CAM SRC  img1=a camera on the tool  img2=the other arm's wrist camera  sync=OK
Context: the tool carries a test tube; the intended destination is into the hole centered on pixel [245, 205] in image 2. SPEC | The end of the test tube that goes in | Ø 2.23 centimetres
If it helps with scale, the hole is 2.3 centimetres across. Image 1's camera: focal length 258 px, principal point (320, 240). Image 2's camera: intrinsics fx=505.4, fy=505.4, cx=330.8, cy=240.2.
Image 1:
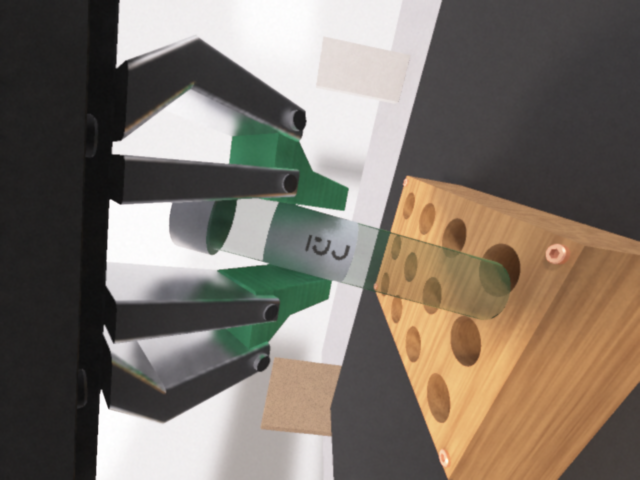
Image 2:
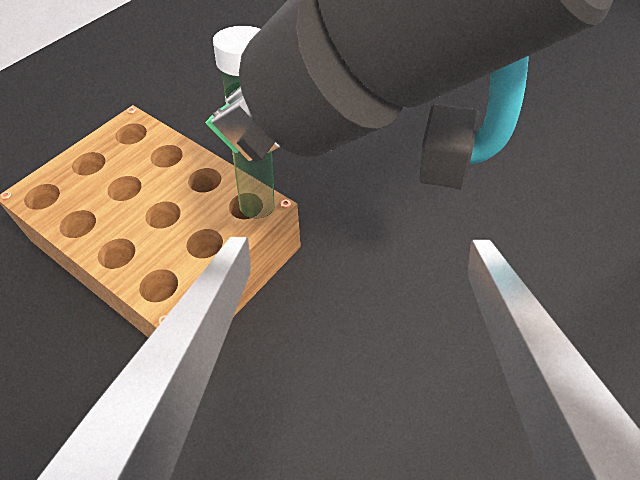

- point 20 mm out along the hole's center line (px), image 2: (241, 186)
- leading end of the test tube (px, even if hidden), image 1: (487, 290)

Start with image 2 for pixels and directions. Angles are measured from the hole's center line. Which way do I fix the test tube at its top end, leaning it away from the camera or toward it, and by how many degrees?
Toward the camera, 5°

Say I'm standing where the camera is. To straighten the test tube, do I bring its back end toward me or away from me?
Toward

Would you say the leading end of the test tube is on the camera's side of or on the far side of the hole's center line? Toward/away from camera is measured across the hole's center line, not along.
camera's side

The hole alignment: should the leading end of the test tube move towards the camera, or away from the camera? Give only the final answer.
away
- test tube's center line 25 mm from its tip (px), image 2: (254, 177)
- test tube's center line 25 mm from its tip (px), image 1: (425, 273)
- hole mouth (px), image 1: (497, 269)
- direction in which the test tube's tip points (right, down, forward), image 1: [0.96, 0.27, 0.08]
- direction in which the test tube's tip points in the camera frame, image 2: [-0.04, 0.66, 0.75]
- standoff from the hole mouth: 13.0 mm
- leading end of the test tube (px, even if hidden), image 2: (257, 206)

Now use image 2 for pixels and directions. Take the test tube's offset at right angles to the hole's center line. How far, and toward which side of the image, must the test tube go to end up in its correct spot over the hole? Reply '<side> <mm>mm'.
left 7.2mm

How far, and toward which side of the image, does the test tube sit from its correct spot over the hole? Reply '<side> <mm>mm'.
right 7.2mm
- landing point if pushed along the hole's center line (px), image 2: (259, 219)

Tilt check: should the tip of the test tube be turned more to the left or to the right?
right

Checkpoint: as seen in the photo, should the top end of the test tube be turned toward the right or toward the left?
left
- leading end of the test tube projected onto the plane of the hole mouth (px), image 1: (520, 295)

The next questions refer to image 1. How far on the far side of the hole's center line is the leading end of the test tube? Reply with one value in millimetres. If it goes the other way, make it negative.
-12.5

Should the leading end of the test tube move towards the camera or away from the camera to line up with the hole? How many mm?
12.5 mm away
